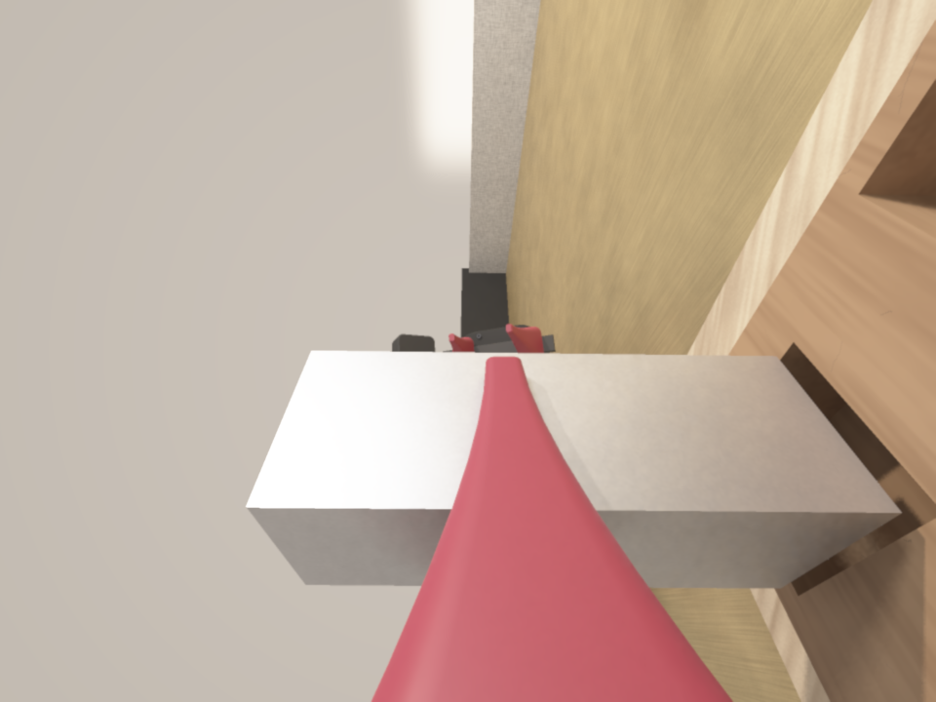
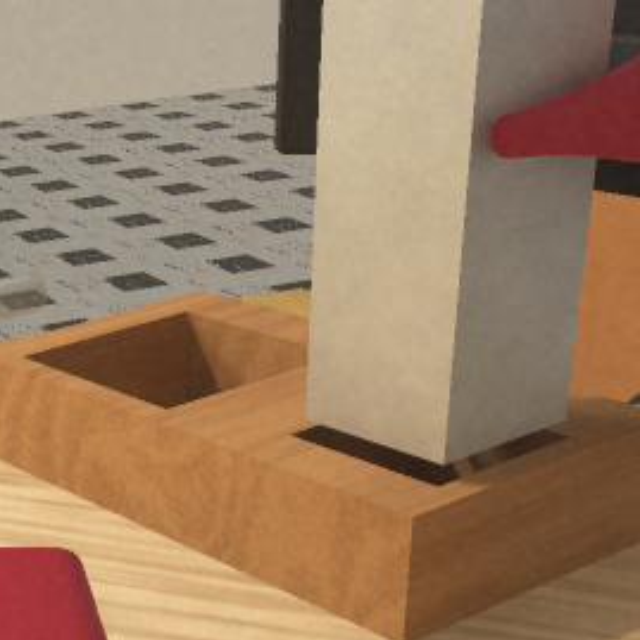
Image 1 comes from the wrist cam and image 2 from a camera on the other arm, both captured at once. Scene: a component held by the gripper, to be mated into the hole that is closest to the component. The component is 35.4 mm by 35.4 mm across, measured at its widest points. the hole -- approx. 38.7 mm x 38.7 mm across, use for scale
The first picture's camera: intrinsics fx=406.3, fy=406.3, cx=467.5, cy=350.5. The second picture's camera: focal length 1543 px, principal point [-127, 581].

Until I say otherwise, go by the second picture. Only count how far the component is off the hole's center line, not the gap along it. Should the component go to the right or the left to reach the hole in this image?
The left

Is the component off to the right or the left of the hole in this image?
The right

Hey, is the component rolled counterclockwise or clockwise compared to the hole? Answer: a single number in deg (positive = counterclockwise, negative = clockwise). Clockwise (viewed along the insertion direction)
0

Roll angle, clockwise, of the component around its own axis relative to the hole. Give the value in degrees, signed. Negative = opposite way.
0

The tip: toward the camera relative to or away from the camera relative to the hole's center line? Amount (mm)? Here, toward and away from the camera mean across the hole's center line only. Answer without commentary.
Toward, 0.2 mm

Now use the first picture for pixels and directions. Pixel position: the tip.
[778, 471]

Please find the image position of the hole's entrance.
[795, 467]

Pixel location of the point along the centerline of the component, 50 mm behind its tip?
[548, 469]

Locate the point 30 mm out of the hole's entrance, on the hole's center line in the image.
[658, 466]

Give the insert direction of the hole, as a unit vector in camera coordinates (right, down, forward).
[1.00, 0.01, 0.01]

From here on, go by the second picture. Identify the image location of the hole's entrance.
[427, 435]

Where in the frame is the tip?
[433, 419]

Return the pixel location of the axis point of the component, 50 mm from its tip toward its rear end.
[452, 170]

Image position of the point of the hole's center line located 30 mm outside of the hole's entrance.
[438, 292]

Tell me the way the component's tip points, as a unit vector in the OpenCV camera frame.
[0.08, 0.90, 0.43]

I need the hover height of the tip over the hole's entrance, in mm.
3.6 mm

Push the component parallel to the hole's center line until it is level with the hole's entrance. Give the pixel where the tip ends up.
[431, 436]

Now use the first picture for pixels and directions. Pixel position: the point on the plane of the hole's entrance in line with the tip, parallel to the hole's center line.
[794, 471]

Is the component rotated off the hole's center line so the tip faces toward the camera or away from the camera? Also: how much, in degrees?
0°
